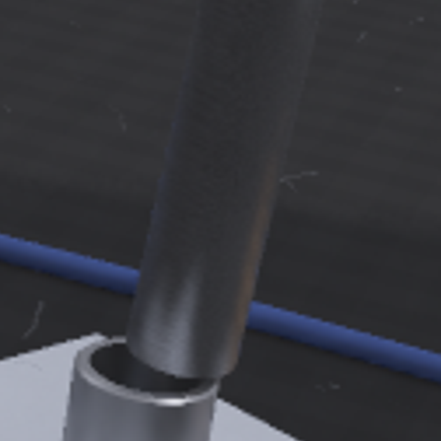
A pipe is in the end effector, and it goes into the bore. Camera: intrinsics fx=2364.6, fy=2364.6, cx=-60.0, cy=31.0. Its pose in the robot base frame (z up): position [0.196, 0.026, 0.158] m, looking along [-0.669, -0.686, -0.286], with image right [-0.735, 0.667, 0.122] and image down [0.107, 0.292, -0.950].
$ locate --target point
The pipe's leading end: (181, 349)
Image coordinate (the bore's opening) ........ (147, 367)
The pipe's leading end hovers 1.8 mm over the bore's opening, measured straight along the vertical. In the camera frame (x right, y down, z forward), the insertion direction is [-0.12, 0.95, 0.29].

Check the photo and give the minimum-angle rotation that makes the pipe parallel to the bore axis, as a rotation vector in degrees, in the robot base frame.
[5, -1, 0]
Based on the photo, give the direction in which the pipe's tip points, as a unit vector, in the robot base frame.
[-0.02, -0.09, -1.00]
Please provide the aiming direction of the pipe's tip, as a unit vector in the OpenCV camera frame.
[-0.16, 0.92, 0.36]
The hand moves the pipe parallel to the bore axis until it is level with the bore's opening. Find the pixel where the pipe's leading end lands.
(178, 364)
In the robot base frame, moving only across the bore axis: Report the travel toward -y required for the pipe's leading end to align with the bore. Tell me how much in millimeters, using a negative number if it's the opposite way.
1
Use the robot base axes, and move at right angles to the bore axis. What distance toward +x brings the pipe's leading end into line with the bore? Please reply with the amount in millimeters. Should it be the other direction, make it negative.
4
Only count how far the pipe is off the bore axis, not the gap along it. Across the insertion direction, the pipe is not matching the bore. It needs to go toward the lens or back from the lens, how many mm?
Toward the lens, 2 mm.
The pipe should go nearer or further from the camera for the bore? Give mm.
Nearer, 2 mm.
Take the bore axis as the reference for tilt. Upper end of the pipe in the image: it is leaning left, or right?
right
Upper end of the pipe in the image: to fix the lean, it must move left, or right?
left
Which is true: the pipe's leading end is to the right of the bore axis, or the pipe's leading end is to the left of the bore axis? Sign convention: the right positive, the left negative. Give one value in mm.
3
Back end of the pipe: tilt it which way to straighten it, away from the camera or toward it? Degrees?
Away from the camera, 4°
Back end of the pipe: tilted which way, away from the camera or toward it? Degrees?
Toward the camera, 4°
